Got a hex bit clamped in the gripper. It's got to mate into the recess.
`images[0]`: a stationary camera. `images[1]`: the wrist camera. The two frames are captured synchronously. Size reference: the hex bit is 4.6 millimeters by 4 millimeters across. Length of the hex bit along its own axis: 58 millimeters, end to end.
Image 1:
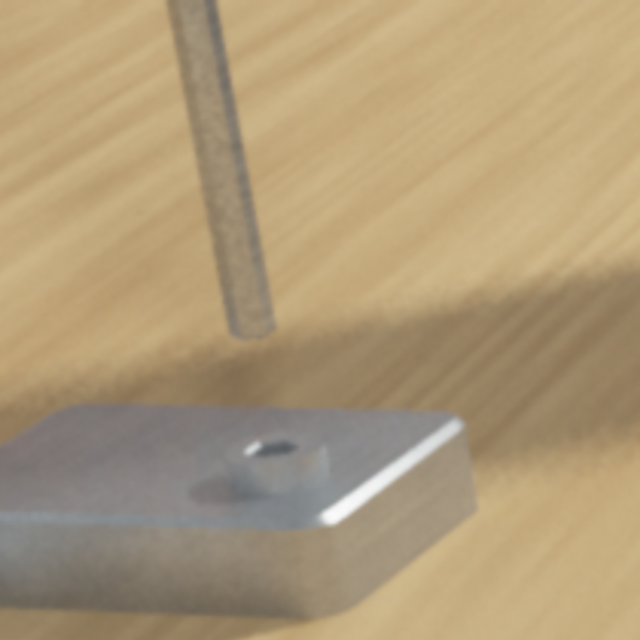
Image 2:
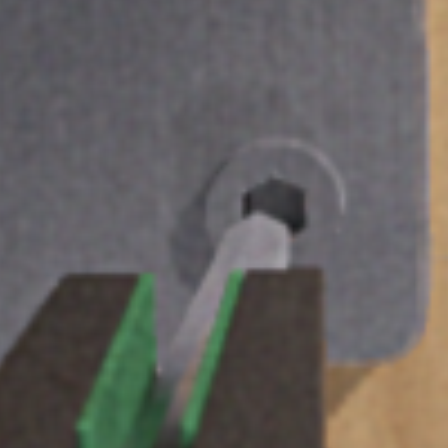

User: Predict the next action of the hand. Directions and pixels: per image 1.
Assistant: It's lined up and straight, so push it straight in.
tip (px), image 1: x=253, y=333
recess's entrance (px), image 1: x=273, y=448
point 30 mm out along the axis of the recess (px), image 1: x=216, y=147
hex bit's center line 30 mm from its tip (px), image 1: x=195, y=24
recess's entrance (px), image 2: x=273, y=212
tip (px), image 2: x=258, y=244
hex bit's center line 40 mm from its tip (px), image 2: x=188, y=409
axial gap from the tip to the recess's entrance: 12 mm
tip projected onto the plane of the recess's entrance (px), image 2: x=274, y=209
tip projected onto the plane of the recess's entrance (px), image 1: x=275, y=447
